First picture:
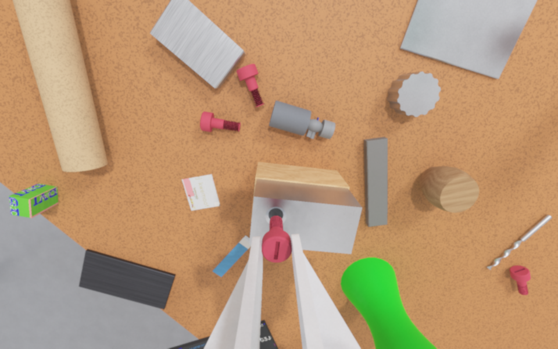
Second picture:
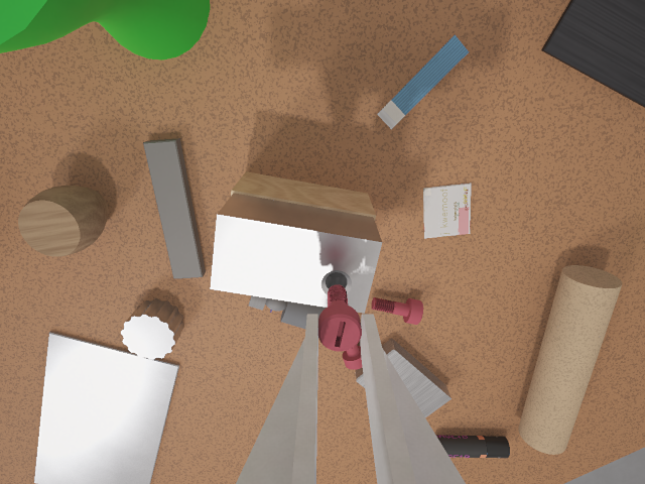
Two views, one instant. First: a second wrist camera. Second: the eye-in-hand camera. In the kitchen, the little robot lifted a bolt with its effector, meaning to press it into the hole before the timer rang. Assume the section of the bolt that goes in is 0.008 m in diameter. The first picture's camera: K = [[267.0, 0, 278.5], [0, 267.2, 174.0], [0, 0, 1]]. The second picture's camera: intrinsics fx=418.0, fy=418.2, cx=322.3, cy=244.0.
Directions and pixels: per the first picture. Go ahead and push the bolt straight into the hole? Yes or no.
Yes. It's lined up and straight, so slide it straight in.
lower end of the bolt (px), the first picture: (276, 221)
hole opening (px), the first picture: (275, 216)
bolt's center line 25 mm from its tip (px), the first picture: (276, 245)
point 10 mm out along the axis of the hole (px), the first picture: (276, 224)
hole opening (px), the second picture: (336, 284)
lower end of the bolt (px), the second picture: (337, 292)
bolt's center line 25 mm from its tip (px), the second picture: (339, 326)
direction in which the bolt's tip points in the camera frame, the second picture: [0.00, -0.37, 0.93]
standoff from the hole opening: 7 mm
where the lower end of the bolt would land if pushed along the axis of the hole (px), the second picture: (336, 284)
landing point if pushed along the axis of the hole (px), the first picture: (275, 215)
